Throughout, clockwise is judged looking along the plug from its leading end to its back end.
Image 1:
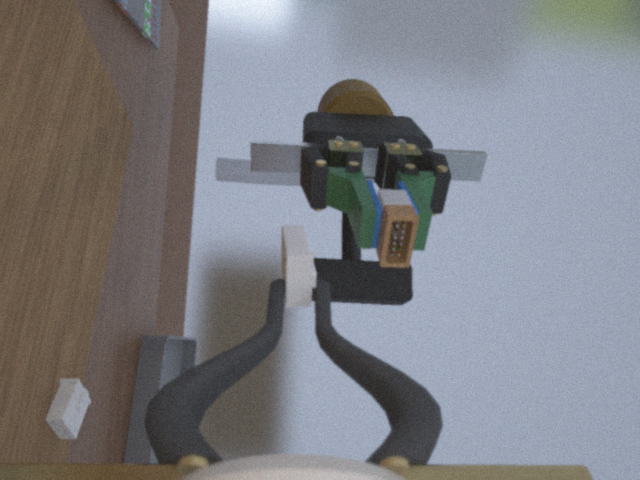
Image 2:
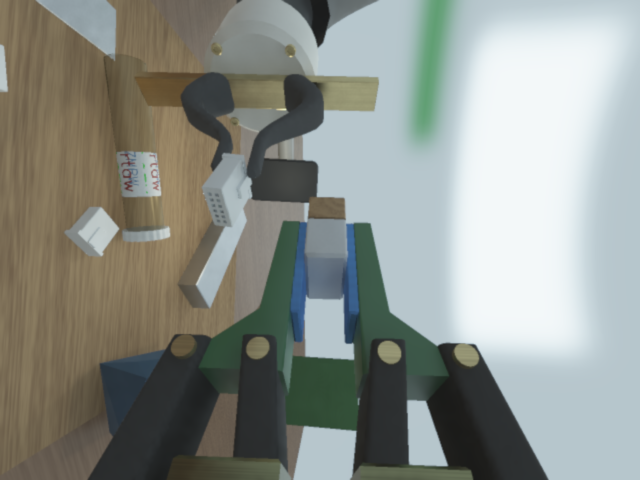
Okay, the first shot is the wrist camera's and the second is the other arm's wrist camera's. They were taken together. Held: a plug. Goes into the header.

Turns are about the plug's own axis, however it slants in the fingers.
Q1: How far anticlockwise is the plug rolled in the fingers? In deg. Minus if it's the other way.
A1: 0
